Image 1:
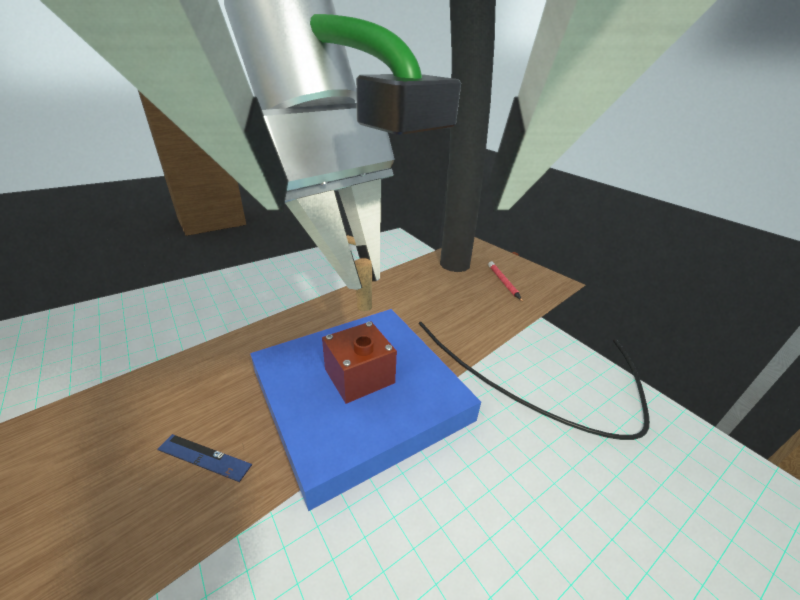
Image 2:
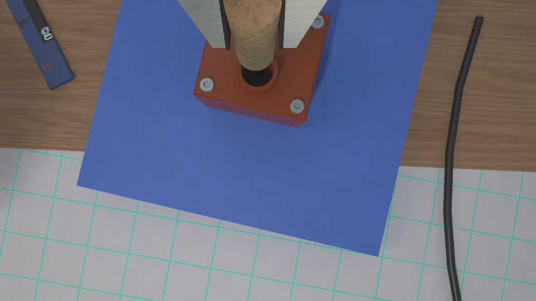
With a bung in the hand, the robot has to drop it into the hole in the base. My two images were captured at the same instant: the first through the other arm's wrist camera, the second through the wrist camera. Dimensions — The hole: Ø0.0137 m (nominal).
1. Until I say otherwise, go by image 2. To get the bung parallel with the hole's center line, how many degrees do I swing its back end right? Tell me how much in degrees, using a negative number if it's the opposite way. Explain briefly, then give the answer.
Leading end at [255, 52]
30 mm back along its center line: [253, 17]
If it were straight, that would be at [252, 23]
The difference has a component of 0.8 px right
At about 3.83 px/mm, that's 0.8 / 3.83 = 0.2 mm
Its back end leans asin(0.2 / 30) = 0° that way
So: 0
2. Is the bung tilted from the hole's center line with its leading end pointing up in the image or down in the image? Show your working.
Leading end at [255, 52]
30 mm back along its center line: [253, 17]
If it were straight, that would be at [252, 23]
The difference has a component of 6.1 px up in the image
At about 3.8 px/mm, that's 6.1 / 3.8 = 1.6 mm
Its back end leans asin(1.6 / 30) = 3° that way, so its leading end points down in the image
So: Down
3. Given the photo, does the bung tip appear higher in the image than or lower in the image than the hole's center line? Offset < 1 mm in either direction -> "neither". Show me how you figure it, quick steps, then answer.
Leading end at [255, 52], hole at [257, 70]
Gap along the axis ≈ 38.2 mm
Pushed straight in, it lands at [257, 75]
Its miss has a component of 4.5 px down in the image
Scale that way ≈ 2.35 px/mm
Offset = 4.5 / 2.35 = 1.9 mm
So: Lower
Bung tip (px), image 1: [364, 307]
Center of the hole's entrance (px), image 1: [363, 341]
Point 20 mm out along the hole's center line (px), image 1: [363, 323]
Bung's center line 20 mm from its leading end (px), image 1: [363, 286]
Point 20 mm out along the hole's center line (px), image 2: [256, 59]
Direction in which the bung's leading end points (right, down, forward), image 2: [-0.01, 0.07, 1.00]
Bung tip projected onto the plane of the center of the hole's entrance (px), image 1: [365, 342]
